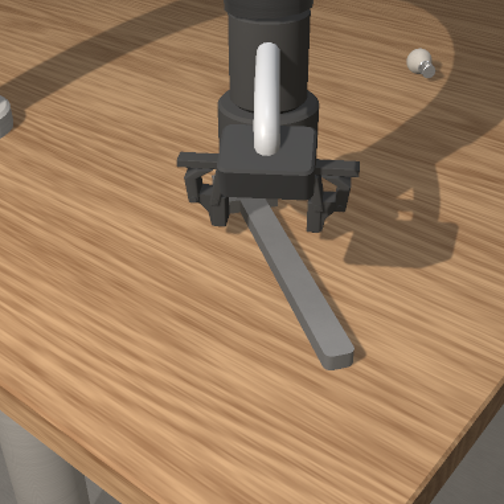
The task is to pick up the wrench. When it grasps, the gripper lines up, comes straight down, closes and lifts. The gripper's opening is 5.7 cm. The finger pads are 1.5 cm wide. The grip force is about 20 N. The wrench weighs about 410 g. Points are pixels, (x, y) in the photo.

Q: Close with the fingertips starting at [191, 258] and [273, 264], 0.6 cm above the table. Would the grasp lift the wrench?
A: No
